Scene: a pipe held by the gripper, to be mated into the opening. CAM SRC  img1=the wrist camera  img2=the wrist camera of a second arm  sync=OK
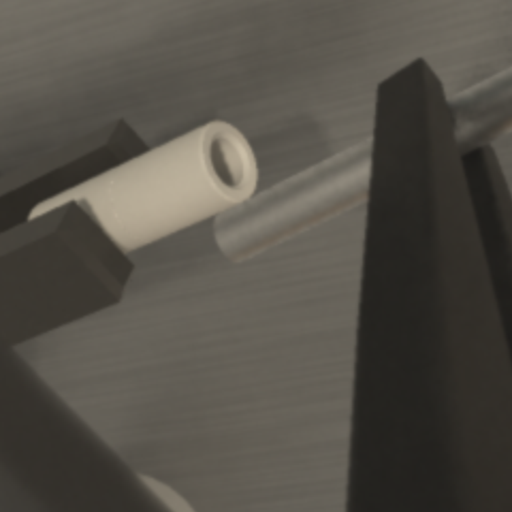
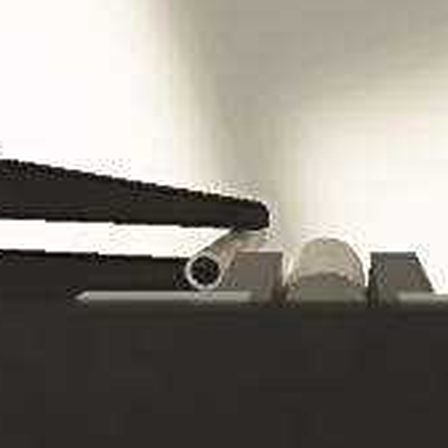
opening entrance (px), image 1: (230, 160)
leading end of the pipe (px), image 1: (230, 237)
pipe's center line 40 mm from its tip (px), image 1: (472, 118)
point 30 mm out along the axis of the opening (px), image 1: (382, 91)
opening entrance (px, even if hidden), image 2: (326, 274)
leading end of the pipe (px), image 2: (205, 271)
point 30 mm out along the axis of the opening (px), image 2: (326, 251)
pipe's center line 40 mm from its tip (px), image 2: (243, 241)
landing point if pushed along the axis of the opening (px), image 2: (199, 279)
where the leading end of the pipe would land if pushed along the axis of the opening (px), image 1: (180, 258)

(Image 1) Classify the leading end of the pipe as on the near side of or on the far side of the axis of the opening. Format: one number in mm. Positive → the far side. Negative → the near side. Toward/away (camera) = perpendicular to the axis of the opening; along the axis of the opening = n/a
-19.8

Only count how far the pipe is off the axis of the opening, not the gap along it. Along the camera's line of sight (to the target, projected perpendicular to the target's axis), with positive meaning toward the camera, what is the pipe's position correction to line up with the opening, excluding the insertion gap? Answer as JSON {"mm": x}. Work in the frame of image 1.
{"mm": -19.8}

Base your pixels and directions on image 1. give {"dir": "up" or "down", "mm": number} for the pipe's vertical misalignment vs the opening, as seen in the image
{"dir": "down", "mm": 10.2}

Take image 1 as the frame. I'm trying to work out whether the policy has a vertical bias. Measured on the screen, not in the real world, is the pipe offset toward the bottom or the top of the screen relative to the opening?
Bottom

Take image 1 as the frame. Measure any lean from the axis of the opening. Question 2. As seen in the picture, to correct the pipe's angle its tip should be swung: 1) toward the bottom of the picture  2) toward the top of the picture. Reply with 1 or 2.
2

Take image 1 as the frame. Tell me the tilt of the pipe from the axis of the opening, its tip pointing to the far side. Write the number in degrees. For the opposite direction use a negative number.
-6

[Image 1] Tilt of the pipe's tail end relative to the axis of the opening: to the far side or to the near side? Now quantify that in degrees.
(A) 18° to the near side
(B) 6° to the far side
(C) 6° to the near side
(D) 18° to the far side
B

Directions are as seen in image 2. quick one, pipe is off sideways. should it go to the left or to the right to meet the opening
to the right

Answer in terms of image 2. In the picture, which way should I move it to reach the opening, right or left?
right

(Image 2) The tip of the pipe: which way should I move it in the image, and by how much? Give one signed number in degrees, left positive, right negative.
-6°
